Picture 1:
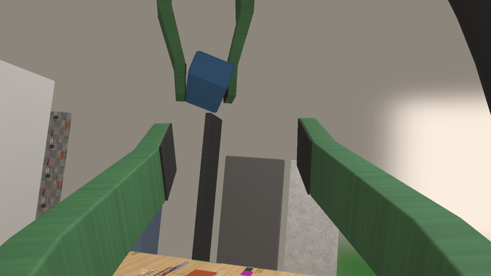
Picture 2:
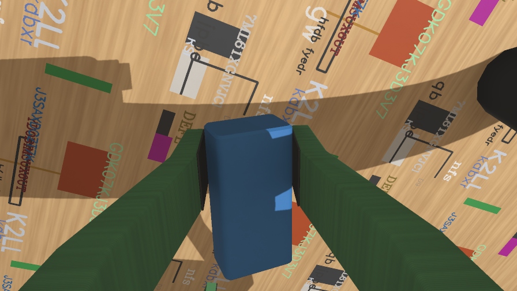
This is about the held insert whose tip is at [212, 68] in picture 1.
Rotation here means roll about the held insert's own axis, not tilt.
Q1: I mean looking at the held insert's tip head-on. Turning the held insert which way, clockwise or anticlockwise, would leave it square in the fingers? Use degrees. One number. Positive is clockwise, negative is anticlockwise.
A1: -20
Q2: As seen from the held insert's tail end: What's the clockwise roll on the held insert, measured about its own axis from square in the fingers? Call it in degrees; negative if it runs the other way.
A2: -20
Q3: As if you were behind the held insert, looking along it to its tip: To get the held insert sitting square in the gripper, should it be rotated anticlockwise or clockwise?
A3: Clockwise
